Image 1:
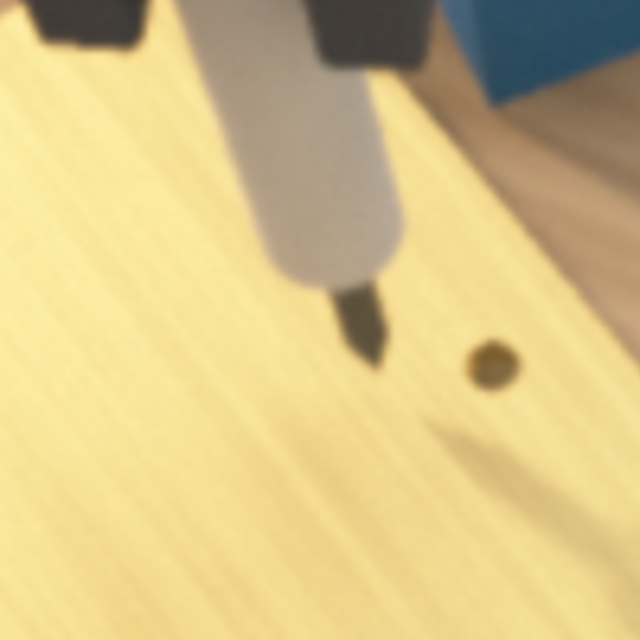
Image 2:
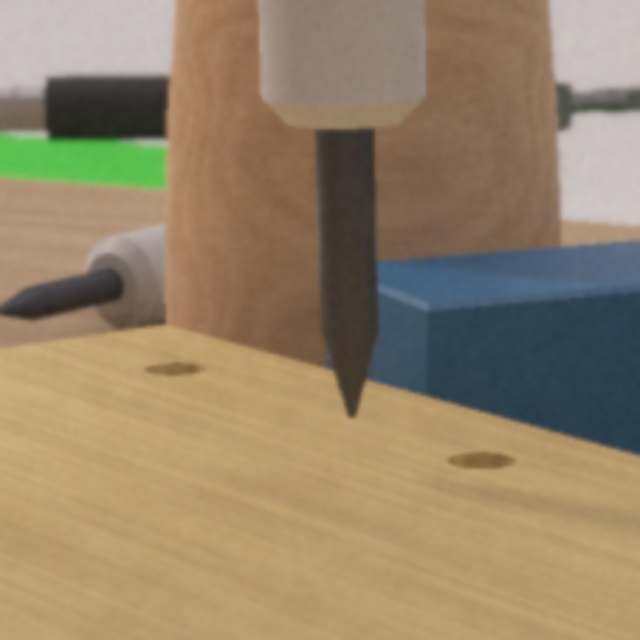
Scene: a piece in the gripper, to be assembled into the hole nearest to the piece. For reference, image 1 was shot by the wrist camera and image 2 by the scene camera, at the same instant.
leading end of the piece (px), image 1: (377, 370)
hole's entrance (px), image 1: (492, 366)
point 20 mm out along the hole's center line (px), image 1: (471, 261)
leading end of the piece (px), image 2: (352, 417)
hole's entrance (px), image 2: (481, 460)
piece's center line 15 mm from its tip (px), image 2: (347, 228)
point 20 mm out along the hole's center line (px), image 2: (483, 214)
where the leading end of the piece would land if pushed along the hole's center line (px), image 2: (352, 469)
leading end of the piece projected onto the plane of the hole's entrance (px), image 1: (383, 391)

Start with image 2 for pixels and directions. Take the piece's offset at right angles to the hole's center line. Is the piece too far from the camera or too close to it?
Too close to the camera, by 2.9 mm.

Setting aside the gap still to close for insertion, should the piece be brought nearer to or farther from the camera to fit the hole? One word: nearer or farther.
farther

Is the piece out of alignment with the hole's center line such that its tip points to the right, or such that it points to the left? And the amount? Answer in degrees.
1.1° right

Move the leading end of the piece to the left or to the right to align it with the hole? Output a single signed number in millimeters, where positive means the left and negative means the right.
-10.4

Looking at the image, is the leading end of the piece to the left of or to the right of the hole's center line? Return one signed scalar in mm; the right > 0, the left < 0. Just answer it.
-10.4
